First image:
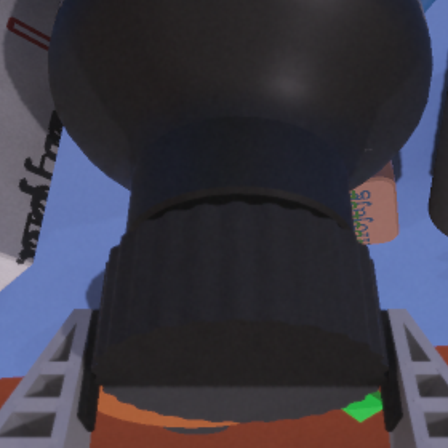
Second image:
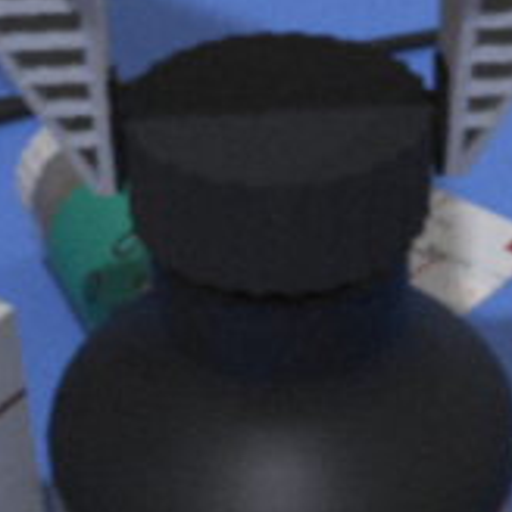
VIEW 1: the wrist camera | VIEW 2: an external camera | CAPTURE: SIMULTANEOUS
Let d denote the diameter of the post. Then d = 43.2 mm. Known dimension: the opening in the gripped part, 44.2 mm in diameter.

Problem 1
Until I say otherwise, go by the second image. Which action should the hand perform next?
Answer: It's lined up and straight, so slide it straight on.

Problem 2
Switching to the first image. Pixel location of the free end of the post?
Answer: x=239, y=258

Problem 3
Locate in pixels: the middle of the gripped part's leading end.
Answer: x=239, y=277

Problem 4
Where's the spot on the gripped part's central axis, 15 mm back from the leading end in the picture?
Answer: x=239, y=356

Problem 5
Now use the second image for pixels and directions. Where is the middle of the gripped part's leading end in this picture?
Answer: x=279, y=204

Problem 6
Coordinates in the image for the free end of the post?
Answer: x=279, y=223

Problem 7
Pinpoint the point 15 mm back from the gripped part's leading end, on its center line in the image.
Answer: x=277, y=125

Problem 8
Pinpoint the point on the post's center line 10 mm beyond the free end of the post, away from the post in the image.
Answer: x=278, y=172

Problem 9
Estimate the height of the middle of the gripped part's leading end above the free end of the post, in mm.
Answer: 3.9 mm

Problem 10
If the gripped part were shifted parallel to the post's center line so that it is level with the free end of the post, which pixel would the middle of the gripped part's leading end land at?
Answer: x=279, y=224

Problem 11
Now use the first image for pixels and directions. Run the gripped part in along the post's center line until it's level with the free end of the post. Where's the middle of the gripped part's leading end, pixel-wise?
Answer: x=240, y=258
